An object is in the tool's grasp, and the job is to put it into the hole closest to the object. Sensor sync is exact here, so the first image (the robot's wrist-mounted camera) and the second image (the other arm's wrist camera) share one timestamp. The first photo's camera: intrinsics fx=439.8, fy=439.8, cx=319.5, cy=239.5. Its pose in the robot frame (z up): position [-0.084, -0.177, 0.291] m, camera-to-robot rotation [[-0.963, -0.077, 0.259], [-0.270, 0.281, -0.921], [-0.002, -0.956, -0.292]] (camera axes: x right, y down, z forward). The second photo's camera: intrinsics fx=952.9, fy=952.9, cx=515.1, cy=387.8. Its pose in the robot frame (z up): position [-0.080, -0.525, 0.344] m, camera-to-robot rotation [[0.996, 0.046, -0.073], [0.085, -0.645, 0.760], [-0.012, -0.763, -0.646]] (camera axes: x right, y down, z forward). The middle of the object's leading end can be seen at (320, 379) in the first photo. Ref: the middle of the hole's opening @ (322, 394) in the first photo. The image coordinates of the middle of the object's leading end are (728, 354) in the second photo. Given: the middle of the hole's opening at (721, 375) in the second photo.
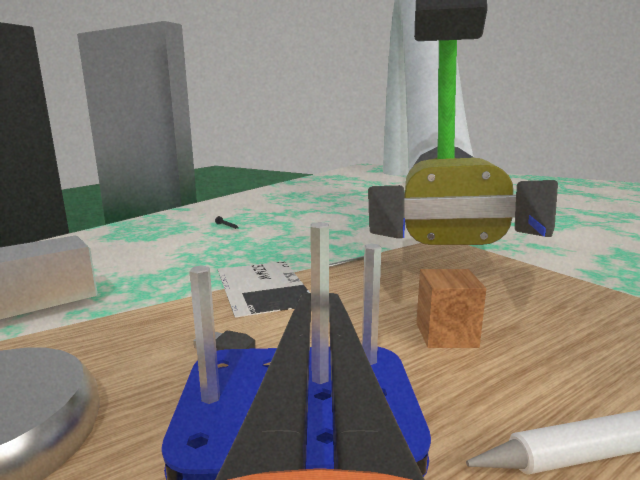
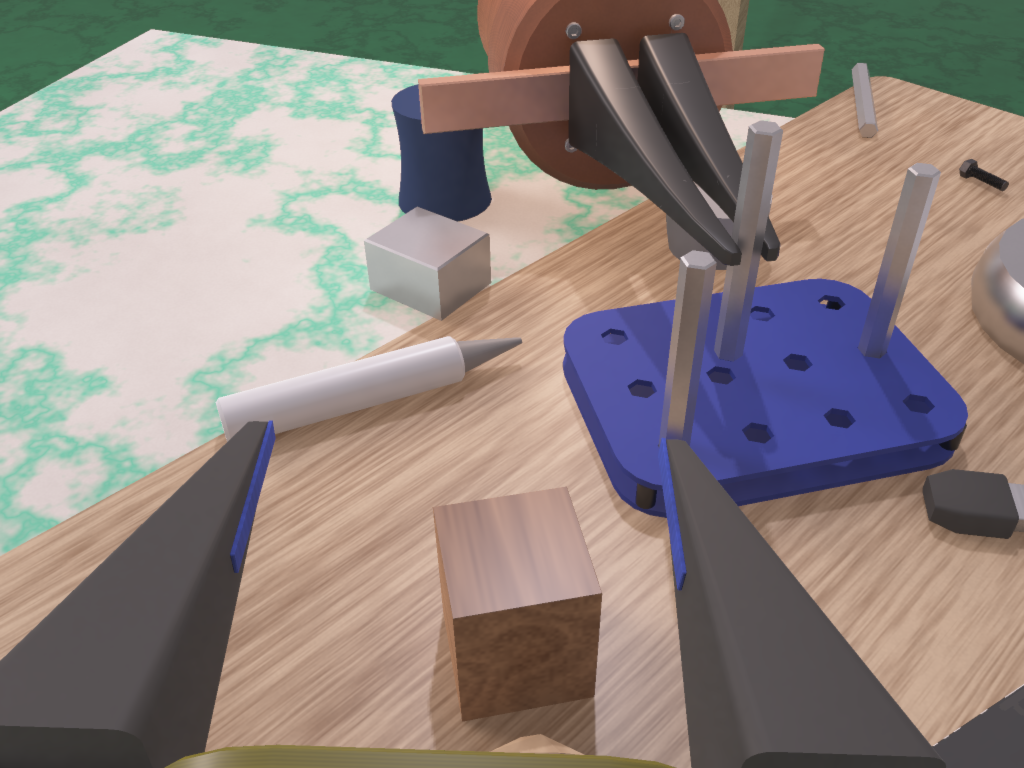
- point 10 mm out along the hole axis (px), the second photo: (725, 345)
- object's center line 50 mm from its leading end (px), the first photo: (319, 261)
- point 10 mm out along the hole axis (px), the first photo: (322, 372)
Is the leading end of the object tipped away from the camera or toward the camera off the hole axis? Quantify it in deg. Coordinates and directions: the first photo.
0°
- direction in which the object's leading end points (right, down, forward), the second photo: [0.01, 0.76, 0.65]
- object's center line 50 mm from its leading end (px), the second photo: (756, 183)
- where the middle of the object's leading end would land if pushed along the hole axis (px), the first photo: (320, 394)
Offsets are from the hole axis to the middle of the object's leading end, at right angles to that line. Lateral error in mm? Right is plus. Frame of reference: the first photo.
-1 mm
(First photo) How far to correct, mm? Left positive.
-1 mm
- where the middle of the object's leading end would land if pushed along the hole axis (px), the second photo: (724, 374)
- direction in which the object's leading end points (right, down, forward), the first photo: [0.00, 0.96, 0.29]
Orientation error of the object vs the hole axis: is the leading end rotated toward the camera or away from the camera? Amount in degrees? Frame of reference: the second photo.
0°
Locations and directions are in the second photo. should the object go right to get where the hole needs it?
no
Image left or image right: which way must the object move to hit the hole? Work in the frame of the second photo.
Image left
